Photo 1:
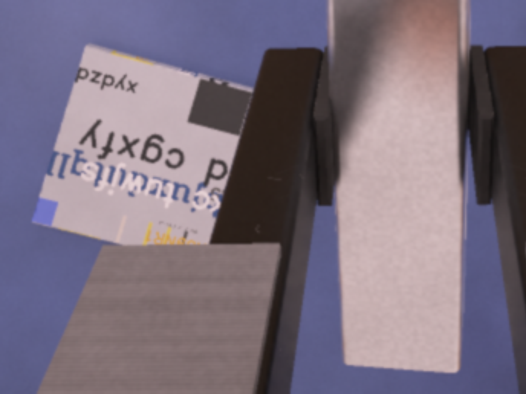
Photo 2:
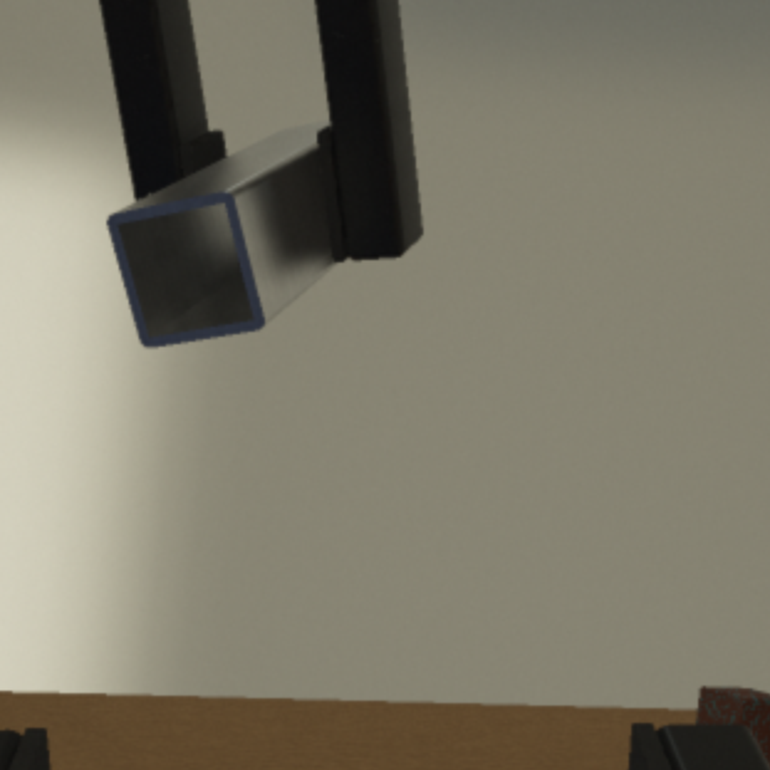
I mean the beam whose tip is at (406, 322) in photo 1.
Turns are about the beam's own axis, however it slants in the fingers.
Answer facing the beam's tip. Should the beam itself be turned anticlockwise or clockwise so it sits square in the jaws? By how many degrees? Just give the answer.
6 degrees clockwise
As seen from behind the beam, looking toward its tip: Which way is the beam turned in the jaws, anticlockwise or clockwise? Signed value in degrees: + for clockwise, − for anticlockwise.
6
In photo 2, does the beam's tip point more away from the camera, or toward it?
toward
